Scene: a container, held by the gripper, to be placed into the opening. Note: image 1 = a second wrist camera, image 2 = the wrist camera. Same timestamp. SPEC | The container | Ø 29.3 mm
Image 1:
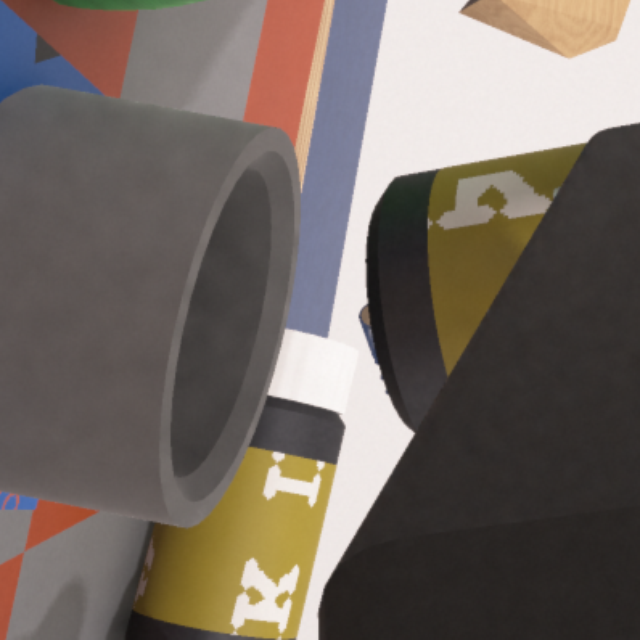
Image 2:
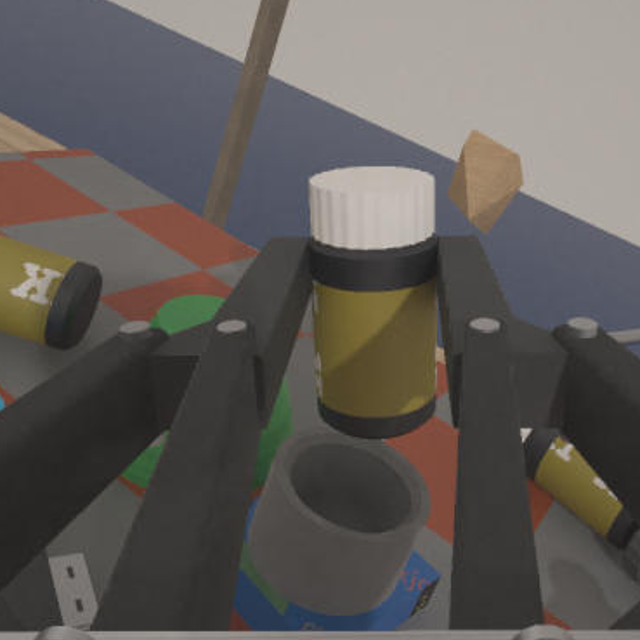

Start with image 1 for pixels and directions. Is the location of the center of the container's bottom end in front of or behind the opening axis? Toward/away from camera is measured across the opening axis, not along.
Behind
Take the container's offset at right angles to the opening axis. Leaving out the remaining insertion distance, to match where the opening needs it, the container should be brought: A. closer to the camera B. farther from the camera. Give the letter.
A
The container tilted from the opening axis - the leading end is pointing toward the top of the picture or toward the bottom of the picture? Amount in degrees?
Down, 19°
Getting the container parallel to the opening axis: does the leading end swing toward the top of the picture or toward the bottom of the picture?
Up
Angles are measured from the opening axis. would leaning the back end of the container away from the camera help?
yes
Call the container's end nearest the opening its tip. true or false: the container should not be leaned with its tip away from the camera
true
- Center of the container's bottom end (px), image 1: (405, 313)
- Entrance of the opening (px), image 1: (239, 323)
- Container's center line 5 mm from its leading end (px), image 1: (450, 305)
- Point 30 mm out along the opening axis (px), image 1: (529, 378)
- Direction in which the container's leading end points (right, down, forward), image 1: [-0.98, 0.17, 0.13]
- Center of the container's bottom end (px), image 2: (377, 412)
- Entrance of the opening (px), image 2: (354, 479)
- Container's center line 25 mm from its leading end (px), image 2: (375, 319)
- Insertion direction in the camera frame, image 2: [-0.34, 0.86, 0.38]
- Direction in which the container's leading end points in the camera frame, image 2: [0.01, 0.94, 0.34]
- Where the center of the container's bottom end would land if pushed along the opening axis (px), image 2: (357, 459)
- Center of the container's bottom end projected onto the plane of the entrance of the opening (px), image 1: (265, 286)
